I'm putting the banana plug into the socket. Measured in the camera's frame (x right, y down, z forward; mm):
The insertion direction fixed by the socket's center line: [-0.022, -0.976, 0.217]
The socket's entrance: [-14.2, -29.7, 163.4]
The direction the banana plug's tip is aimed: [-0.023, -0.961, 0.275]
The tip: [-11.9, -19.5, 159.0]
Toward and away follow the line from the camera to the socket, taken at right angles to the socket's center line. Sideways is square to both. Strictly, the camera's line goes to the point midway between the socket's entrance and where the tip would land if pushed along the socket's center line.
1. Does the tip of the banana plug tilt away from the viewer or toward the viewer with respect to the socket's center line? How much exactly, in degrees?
3° away
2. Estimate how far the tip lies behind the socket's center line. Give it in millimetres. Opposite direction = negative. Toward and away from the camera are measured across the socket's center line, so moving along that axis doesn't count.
-2
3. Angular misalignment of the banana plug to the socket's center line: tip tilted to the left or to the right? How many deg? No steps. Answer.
0°
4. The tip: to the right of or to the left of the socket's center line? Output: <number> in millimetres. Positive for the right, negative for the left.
2
